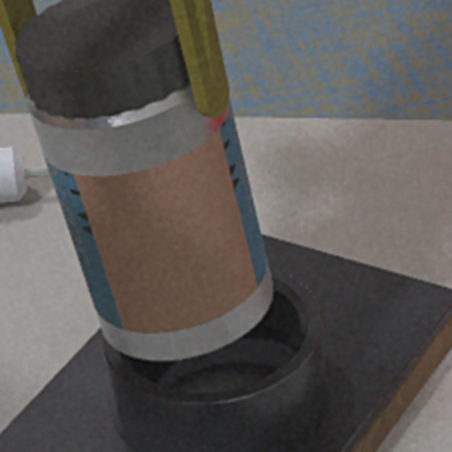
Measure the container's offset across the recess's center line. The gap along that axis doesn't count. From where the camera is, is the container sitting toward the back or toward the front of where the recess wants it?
front
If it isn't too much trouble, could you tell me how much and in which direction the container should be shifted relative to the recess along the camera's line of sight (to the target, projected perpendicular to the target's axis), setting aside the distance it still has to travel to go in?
4.7 mm away from the camera
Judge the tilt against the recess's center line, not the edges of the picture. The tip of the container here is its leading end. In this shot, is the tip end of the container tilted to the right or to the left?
It's tilted to the right.
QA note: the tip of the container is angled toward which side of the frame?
Right
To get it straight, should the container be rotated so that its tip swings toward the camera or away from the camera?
Away from the camera
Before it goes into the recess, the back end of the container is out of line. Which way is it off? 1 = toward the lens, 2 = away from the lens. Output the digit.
2
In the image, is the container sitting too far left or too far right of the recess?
Left
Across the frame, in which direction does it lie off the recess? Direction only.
left
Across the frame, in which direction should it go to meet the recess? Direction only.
right
